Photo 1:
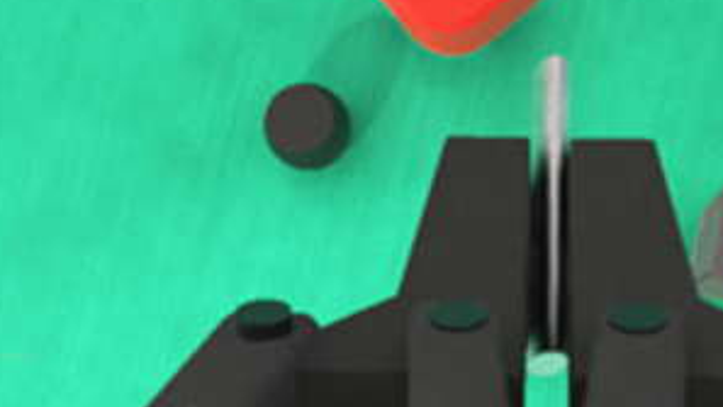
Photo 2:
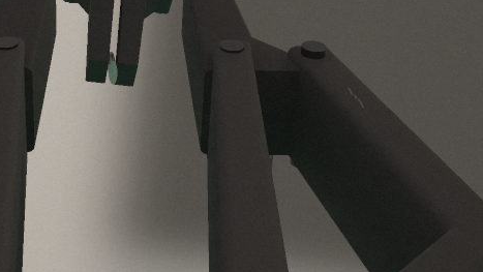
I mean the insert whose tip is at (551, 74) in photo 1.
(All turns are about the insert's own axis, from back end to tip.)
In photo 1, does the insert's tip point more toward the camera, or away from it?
away
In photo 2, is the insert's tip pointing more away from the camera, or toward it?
toward
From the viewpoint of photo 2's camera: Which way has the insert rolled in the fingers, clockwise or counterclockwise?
counterclockwise
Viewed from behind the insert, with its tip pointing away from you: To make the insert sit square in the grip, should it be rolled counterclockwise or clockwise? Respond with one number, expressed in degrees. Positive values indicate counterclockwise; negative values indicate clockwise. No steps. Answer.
+7
